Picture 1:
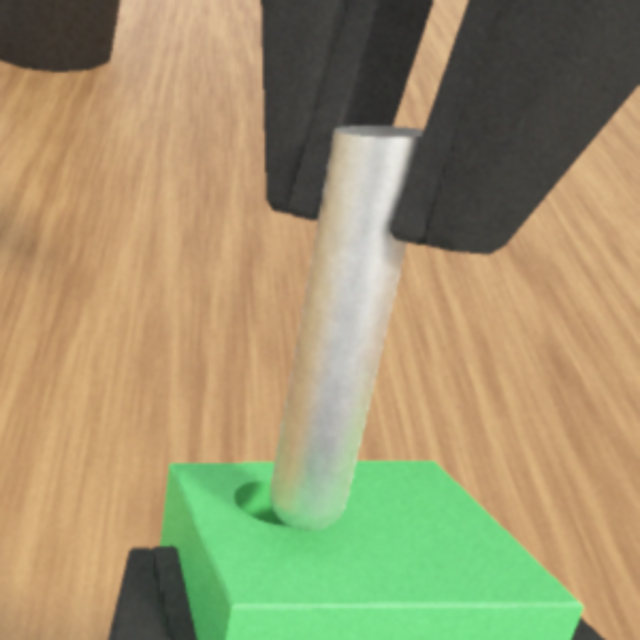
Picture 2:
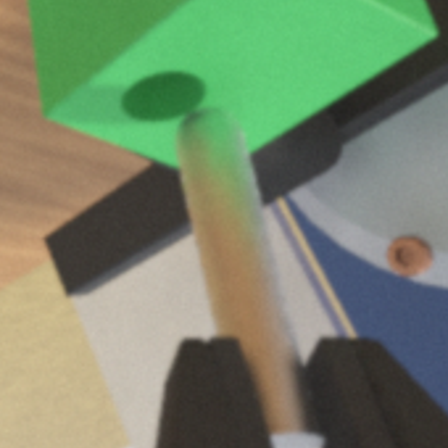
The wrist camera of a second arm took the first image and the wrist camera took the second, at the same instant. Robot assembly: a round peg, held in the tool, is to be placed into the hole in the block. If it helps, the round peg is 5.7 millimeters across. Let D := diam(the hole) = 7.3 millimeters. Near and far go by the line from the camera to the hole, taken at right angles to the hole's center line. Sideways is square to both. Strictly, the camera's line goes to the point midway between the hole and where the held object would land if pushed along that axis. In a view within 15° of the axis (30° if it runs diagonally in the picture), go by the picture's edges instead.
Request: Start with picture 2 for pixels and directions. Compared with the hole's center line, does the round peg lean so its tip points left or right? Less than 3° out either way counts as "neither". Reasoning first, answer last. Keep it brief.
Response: Tip at (202, 114)
30 mm back along its center line: (281, 445)
If it were straight, that would be at (281, 445)
The difference has a component of 0.0 px left
At about 14.75 px/mm, that's 0.0 / 14.75 = 0.0 mm
Its tail end leans asin(0.0 / 30) = 0° that way
Answer: neither

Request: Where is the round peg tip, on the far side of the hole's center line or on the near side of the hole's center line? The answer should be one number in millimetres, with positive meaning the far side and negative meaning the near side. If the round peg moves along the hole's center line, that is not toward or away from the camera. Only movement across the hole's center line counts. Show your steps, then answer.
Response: Picture 2: tip at (202, 114), hole at (163, 97)
Picture 1: tip at (301, 524), hole at (278, 502)
Let g be the gap along the axis, d the offset away from picture 2's camera, and s the offset to the right in picture 2
s ≈ 2.9 mm
In picture 2 it looks 2.2 mm out along the axis: 0.81 g + 0.59 d - 0.01 s = 2.2
In picture 1 it looks -1.4 mm out along the axis: 0.86 g - 0.49 d - 0.13 s = -1.4
Solving: g = 0.5 mm, d = 3.0 mm
Answer: +3.0

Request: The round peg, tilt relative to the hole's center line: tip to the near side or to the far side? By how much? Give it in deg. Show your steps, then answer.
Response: Tip at (202, 114)
30 mm back along its center line: (281, 445)
If it were straight, that would be at (281, 445)
The difference has a component of 0.0 px to the far side
At about 4.19 px/mm, that's 0.0 / 4.19 = 0.0 mm
Its tail end leans asin(0.0 / 30) = 0° that way
Answer: 0°
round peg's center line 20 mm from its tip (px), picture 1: (350, 284)
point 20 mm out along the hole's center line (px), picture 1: (320, 275)
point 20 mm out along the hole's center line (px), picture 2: (207, 303)
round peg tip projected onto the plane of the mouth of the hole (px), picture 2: (201, 109)
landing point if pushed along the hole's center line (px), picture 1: (300, 530)
